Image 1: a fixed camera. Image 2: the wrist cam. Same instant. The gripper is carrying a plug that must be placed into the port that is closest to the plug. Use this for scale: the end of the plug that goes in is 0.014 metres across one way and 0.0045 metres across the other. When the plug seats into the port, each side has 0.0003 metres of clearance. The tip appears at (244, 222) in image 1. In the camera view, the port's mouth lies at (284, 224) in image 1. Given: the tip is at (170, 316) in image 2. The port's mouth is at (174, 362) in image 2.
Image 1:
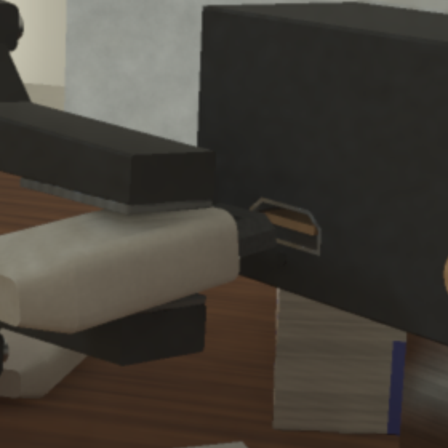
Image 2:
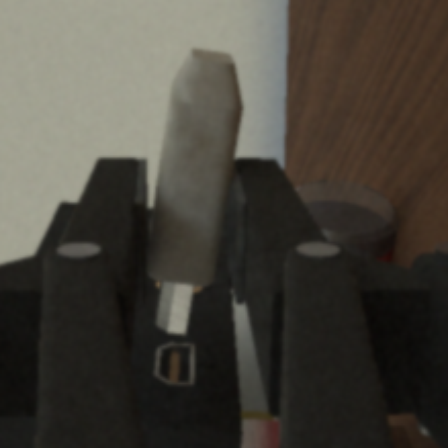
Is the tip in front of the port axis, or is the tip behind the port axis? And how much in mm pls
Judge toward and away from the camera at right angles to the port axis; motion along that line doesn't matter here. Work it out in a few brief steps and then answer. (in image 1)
Image 1: tip at (244, 222), port at (284, 224)
Image 2: tip at (170, 316), port at (174, 362)
Let g be the gap along the axis, d the offset away from image 1's camera, and s the offset downward in image 1
s ≈ -1.2 mm
In image 1 it looks 5.7 mm out along the axis: 0.73 g + 0.68 d = 5.7
In image 2 it looks 7.4 mm out along the axis: 0.91 g - 0.4 d + 0.13 s = 7.4
Solving: g = 8.1 mm, d = -0.4 mm
Answer: In front, 0.4 mm
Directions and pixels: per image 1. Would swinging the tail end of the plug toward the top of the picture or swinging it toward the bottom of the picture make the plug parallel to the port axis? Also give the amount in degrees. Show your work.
Tip at (244, 222)
30 mm back along its center line: (75, 271)
If it were straight, that would be at (75, 251)
The difference has a component of 19.8 px toward the bottom of the picture
At about 7.59 px/mm, that's 19.8 / 7.59 = 2.6 mm
Its tail end leans asin(2.6 / 30) = 5° that way, so its tip points toward the top of the picture
Answer: Up, 5°
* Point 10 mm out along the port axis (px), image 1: (234, 233)
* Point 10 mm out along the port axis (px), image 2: (178, 306)
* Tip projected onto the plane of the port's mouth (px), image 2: (167, 362)
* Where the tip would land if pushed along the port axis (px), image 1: (284, 215)
